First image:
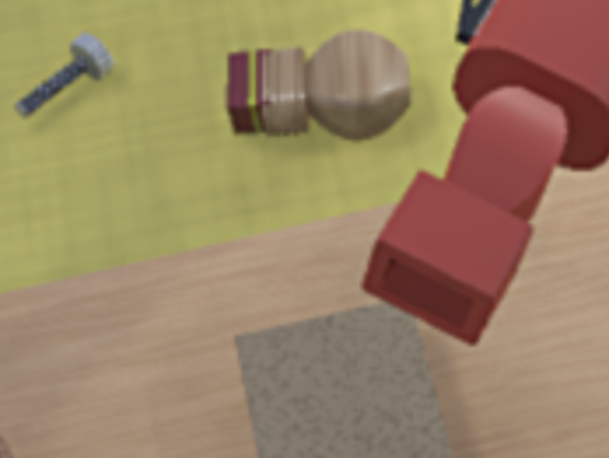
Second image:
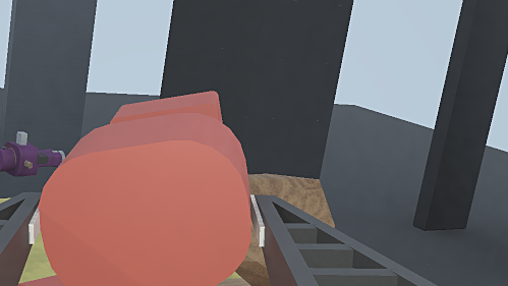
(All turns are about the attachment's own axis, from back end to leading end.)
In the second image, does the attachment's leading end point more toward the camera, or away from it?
away
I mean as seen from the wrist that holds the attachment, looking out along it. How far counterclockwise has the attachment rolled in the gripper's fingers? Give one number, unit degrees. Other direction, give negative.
+10
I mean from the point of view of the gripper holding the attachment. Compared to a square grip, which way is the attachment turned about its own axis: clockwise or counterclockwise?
counterclockwise
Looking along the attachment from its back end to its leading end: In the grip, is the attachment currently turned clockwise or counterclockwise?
counterclockwise
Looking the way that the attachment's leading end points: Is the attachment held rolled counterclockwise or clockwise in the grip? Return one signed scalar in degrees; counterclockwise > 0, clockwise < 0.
+10
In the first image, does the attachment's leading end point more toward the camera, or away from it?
toward
